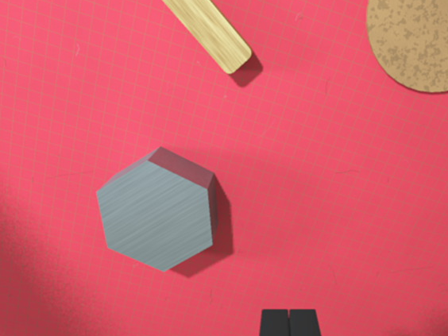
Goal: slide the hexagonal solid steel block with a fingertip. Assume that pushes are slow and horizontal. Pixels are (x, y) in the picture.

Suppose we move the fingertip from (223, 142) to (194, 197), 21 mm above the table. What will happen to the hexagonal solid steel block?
It slides, and turns clockwise by about 15° (seen from above).
